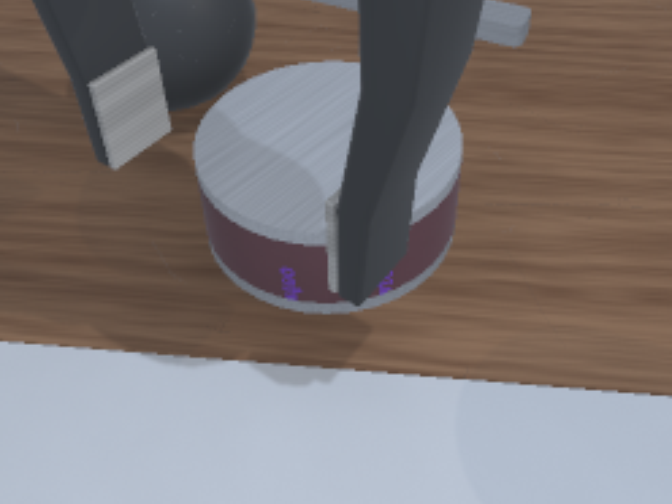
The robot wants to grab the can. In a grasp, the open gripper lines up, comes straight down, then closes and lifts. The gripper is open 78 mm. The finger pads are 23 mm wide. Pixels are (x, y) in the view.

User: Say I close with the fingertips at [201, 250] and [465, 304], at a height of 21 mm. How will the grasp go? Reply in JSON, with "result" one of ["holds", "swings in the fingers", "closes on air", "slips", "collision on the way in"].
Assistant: {"result": "collision on the way in"}
